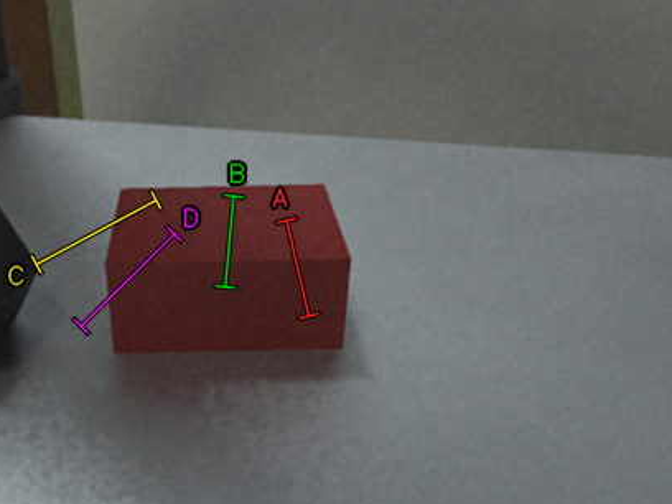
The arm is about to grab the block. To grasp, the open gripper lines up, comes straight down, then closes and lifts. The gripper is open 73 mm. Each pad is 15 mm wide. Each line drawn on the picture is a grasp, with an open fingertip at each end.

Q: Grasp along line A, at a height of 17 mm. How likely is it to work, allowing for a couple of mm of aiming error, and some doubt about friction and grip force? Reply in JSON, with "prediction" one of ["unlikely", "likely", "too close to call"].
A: {"prediction": "likely"}
